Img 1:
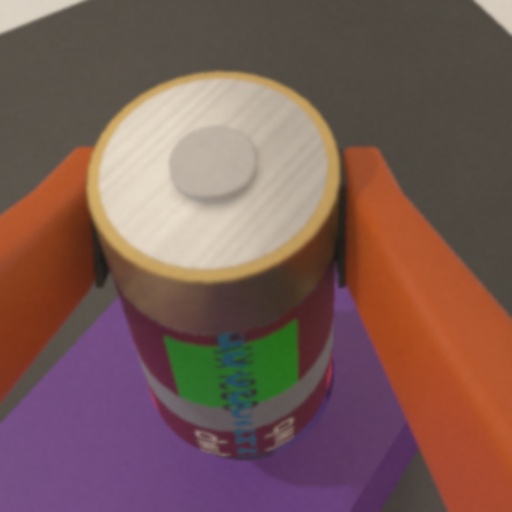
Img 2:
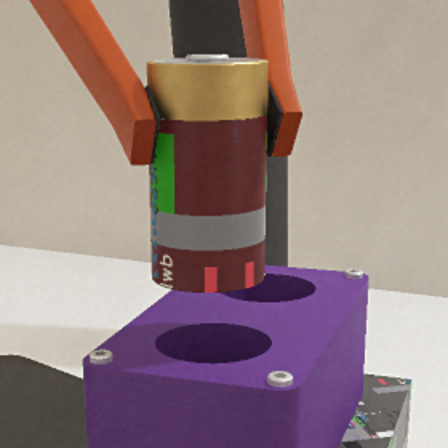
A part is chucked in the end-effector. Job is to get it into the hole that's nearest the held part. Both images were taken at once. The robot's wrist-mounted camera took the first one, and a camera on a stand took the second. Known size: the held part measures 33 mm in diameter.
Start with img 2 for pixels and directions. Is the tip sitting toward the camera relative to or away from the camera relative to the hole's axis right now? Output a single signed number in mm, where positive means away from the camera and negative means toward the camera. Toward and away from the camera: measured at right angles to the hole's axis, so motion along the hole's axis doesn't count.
+5.9
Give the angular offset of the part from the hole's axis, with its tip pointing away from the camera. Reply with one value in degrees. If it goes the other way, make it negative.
0
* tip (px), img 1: (240, 361)
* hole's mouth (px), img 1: (248, 369)
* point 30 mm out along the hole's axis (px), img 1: (240, 298)
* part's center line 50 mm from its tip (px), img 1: (220, 211)
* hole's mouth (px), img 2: (213, 342)
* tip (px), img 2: (207, 277)
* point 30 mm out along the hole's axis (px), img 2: (212, 242)
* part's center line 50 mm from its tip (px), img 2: (207, 102)
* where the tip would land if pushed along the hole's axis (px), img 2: (208, 335)
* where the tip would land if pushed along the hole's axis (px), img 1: (245, 400)
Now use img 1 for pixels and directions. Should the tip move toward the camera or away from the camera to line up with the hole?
away
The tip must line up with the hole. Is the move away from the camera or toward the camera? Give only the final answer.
away
